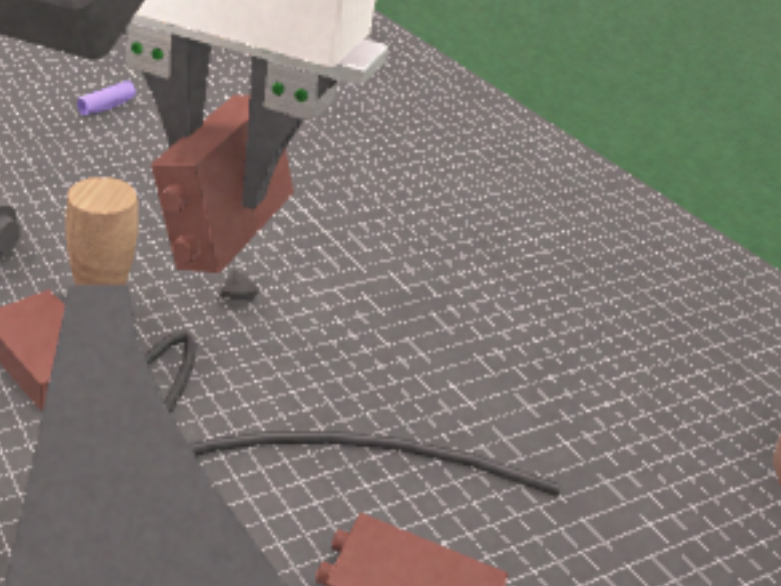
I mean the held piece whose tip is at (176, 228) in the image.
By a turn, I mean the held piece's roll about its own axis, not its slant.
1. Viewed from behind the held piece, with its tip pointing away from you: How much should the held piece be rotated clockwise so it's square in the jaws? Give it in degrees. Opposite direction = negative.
-17
